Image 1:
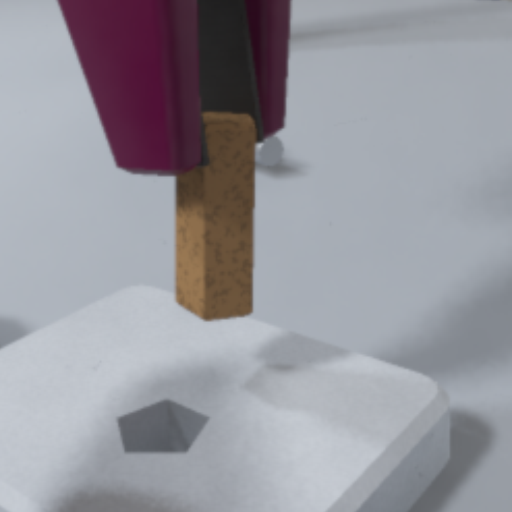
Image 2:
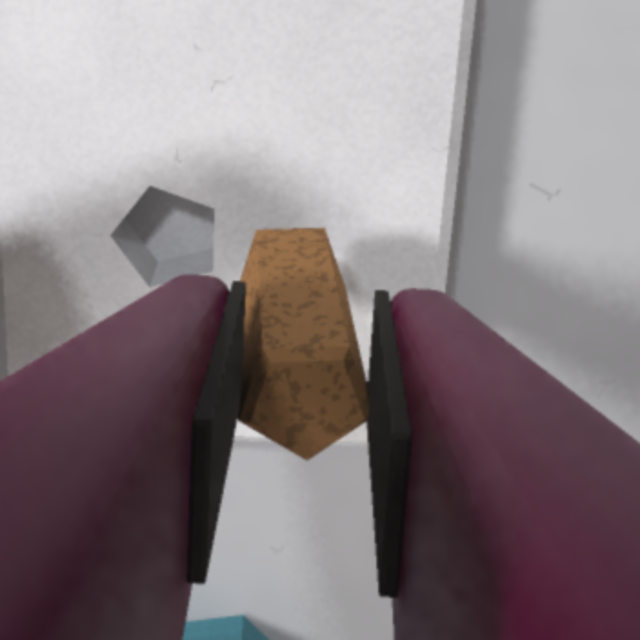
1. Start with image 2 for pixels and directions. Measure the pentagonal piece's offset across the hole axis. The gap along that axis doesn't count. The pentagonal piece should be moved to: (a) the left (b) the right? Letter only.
a

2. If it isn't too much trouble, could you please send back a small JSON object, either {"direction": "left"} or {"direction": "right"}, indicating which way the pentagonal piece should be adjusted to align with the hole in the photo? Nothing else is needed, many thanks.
{"direction": "left"}

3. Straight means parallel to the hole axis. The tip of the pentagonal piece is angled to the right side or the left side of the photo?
It is angled to the left side.

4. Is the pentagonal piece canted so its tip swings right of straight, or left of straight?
Left

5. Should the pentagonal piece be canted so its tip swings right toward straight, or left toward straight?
Right

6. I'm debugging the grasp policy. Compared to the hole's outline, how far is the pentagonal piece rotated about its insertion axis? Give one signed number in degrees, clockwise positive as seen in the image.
-21°

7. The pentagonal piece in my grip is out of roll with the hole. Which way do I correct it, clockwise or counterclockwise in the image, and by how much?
Clockwise, by 21°.

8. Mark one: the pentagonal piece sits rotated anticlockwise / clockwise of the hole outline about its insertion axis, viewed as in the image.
anticlockwise

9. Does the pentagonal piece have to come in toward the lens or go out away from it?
out

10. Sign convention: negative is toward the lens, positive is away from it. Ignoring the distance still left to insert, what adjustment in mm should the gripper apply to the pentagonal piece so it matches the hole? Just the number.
3.9
